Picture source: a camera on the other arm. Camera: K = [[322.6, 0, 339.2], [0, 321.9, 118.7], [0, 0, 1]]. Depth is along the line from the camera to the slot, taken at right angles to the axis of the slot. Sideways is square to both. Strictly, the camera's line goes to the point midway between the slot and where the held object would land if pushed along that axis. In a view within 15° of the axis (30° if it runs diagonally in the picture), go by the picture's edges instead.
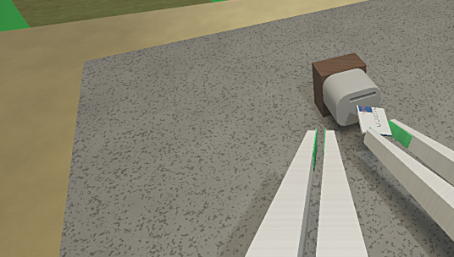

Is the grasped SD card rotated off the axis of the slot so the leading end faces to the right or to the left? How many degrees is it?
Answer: 15.4° right
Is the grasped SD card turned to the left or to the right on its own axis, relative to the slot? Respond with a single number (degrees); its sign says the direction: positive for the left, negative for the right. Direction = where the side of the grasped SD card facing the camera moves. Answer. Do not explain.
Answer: -13.4
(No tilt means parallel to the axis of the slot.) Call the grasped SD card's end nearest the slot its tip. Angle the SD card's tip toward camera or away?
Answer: toward
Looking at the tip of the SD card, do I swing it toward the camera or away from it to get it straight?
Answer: Toward
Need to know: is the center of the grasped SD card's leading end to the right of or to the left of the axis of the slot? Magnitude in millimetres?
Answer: 1.4 mm left
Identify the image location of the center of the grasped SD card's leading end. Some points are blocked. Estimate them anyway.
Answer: (369, 107)
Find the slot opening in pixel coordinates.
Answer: (363, 96)
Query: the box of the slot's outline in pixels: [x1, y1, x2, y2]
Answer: [350, 91, 375, 101]
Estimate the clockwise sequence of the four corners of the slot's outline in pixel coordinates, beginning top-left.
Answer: (350, 99), (375, 91), (375, 94), (350, 101)
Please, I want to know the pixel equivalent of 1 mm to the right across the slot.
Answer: 1.2
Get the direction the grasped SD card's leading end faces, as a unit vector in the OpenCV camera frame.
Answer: [-0.10, -0.67, 0.73]
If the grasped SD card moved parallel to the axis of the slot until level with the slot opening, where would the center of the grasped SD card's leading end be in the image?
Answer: (363, 99)
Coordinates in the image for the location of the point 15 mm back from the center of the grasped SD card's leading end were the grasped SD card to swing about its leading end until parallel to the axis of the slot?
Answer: (378, 118)
